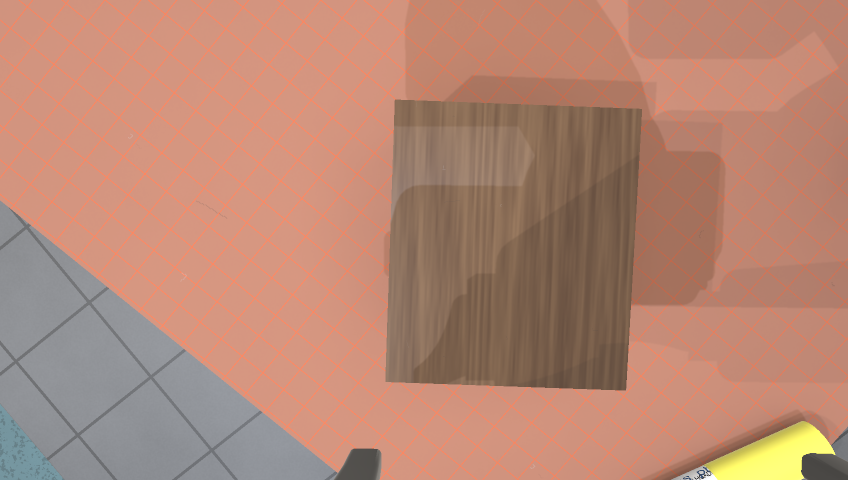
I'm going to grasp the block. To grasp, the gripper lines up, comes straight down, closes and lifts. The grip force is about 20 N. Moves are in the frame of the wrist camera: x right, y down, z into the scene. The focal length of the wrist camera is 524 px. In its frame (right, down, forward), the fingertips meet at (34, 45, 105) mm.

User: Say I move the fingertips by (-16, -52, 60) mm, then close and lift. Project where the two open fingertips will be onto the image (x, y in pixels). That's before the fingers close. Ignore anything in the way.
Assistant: (345, 214) and (613, 216)

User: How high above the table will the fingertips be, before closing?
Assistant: 30 mm

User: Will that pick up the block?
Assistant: Yes
